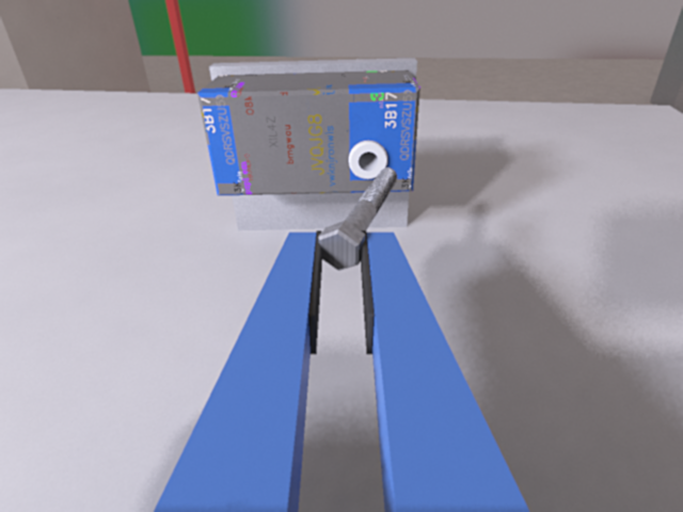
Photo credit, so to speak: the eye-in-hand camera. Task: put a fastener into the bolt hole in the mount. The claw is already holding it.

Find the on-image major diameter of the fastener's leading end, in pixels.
19 px
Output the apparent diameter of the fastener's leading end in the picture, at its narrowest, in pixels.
18 px
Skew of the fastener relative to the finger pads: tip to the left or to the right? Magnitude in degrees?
Right, 19 degrees
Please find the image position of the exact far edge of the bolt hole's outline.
[370, 170]
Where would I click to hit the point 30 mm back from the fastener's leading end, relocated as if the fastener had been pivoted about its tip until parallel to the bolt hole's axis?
[402, 237]
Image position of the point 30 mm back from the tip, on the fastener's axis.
[350, 233]
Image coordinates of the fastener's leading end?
[388, 176]
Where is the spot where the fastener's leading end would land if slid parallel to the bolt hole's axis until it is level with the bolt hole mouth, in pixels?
[382, 151]
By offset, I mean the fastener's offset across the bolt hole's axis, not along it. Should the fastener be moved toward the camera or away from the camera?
away from the camera
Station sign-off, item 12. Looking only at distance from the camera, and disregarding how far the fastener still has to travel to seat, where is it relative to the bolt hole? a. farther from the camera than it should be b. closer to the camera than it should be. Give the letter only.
b
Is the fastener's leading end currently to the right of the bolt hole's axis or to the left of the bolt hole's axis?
Right
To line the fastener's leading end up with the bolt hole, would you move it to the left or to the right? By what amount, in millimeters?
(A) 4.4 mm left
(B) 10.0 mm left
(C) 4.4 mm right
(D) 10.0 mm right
A
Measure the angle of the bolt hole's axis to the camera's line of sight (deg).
21 degrees
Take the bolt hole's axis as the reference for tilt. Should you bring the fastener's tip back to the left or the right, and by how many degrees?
The left, 19°
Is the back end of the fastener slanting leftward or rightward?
It slants leftward.
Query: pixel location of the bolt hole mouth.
[368, 161]
